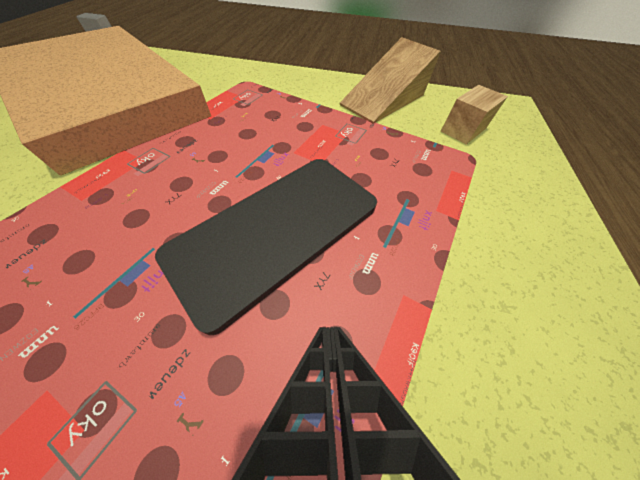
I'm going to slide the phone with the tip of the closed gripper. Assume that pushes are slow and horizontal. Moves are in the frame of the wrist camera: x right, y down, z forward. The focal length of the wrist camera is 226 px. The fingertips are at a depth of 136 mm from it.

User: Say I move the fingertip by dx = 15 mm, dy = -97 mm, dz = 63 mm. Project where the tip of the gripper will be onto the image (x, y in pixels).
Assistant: (343, 193)

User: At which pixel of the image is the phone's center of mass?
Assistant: (277, 227)

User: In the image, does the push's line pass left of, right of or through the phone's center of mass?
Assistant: Right of it

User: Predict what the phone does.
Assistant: It slides, and turns counterclockwise by about 20° (seen from above).

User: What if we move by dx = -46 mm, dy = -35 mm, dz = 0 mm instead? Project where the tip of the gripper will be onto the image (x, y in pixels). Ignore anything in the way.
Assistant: (253, 275)
